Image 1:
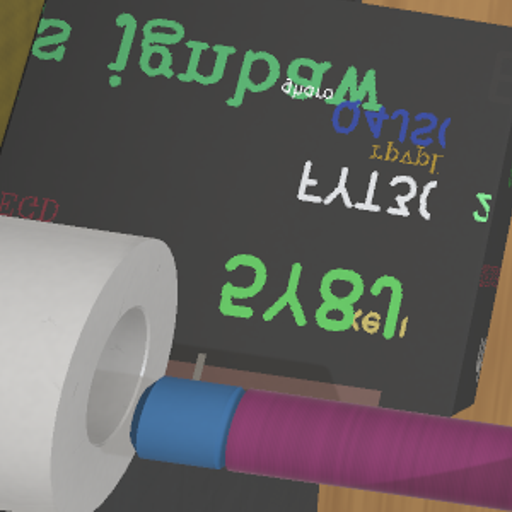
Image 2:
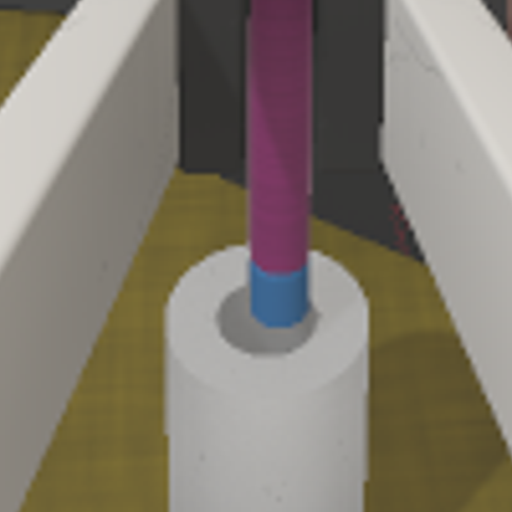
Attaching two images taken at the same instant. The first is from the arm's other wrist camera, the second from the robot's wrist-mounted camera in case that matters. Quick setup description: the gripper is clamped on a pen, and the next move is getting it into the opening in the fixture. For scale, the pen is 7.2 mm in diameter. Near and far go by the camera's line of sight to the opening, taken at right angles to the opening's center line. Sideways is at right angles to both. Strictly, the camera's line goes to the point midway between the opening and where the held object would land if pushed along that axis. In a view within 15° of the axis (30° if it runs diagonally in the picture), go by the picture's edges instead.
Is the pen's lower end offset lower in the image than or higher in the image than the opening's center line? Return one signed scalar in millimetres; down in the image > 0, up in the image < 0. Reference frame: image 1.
+3.1

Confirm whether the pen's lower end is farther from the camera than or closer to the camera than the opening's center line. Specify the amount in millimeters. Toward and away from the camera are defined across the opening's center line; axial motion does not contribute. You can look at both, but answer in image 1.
closer, 1.6 mm
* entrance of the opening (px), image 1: [119, 375]
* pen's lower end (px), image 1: [143, 415]
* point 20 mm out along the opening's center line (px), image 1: [333, 406]
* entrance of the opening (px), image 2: [267, 316]
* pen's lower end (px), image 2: [279, 311]
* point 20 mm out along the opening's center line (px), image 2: [267, 183]
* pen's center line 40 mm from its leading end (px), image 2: [281, 30]
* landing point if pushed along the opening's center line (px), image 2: [279, 335]
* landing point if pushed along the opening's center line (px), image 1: [102, 409]
